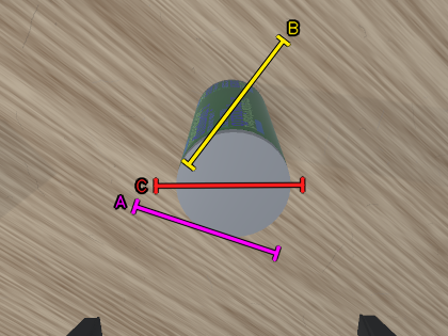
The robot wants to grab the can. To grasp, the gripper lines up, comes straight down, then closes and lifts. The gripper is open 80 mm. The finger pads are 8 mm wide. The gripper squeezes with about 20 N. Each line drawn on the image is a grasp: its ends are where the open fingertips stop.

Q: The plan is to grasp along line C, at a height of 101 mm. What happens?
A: It's held firmly, and lifts cleanly.
